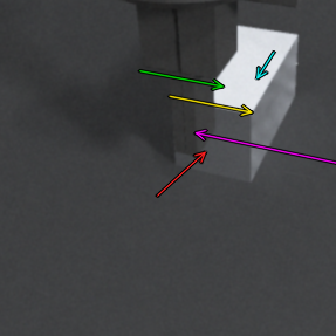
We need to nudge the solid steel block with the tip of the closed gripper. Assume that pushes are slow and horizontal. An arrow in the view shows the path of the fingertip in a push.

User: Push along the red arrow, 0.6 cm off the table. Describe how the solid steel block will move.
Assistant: It slides along with almost no turn.
